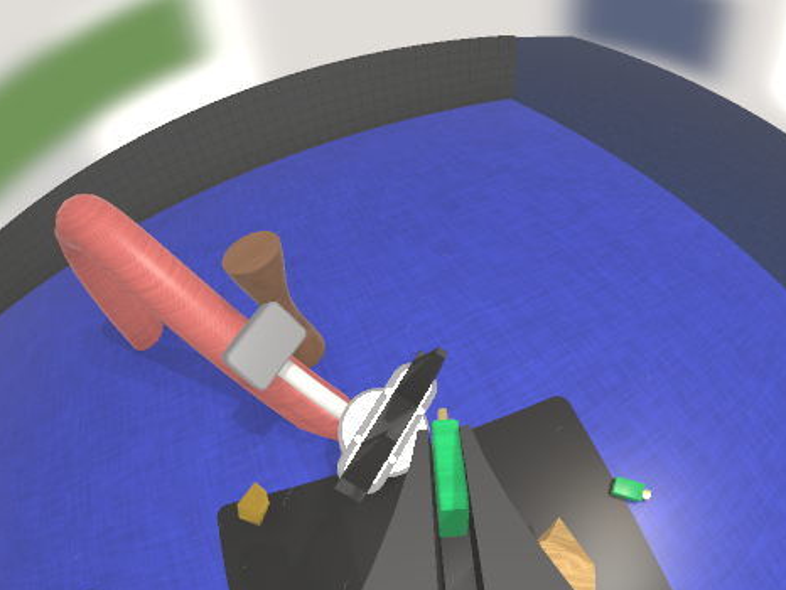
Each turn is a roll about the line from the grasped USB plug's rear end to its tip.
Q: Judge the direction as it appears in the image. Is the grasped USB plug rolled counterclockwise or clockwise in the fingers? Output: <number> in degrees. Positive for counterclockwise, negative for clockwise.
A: -4

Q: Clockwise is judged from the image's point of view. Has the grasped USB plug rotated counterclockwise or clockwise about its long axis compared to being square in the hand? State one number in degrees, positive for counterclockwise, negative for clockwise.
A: -4

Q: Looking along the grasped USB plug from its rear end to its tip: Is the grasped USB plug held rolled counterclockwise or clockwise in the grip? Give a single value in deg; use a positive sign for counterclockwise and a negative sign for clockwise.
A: -4
